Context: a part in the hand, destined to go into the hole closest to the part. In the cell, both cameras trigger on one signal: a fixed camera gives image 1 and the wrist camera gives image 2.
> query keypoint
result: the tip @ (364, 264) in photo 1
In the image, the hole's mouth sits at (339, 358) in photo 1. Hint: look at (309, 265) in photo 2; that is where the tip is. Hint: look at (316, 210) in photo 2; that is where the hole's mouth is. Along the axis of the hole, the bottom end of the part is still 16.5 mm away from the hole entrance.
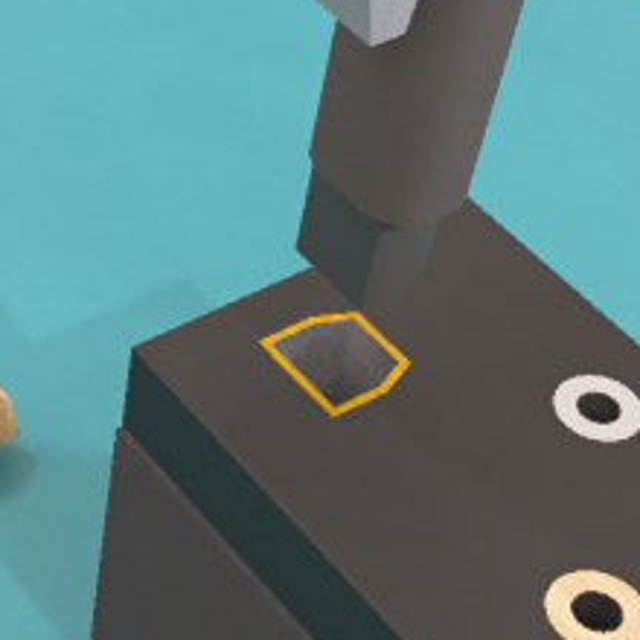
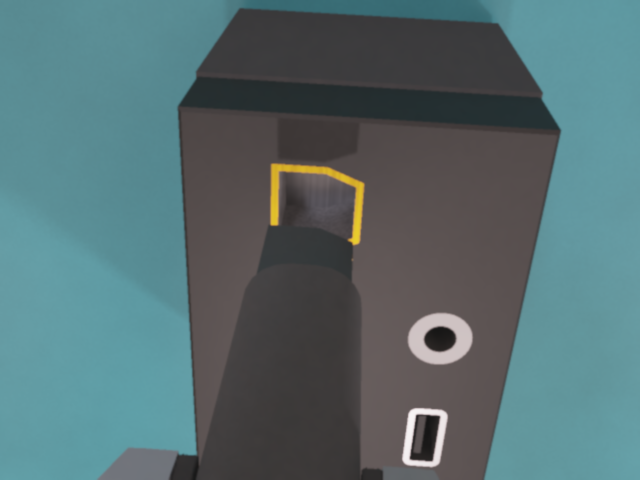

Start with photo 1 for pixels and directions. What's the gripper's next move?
It's lined up and straight, so slide it straight in.
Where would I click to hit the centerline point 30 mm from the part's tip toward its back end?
(413, 64)
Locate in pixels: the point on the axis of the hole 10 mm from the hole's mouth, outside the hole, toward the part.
(353, 302)
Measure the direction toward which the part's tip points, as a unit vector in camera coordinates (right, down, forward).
[-0.02, 0.63, 0.77]
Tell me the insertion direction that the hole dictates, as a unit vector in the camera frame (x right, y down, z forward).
[-0.02, 0.63, 0.77]
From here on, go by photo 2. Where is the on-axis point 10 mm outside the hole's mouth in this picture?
(312, 241)
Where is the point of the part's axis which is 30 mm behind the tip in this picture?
(290, 416)
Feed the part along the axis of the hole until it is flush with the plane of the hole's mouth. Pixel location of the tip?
(316, 211)
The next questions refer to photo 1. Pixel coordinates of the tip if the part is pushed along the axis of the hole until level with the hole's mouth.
(340, 358)
